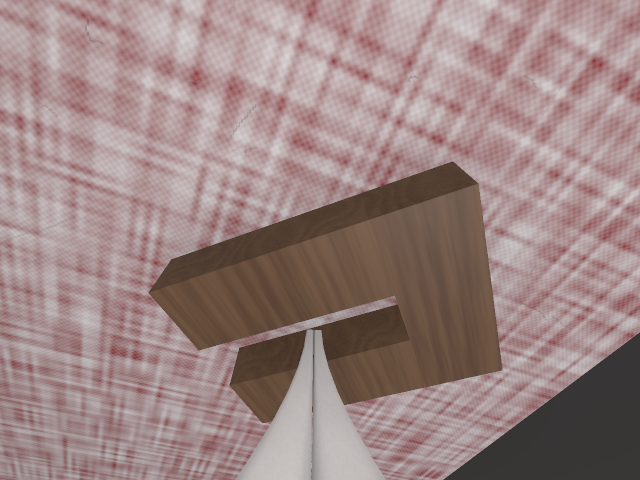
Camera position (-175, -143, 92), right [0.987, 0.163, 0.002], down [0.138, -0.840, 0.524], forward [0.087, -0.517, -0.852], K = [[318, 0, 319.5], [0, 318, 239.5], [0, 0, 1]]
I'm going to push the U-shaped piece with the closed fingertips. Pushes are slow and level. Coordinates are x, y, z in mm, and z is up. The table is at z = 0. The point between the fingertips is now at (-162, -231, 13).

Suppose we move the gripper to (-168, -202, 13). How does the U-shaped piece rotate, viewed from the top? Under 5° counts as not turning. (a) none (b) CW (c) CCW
b

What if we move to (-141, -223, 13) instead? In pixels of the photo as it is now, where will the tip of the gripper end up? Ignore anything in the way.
(377, 327)

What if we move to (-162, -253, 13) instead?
(305, 373)

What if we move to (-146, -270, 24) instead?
(339, 429)
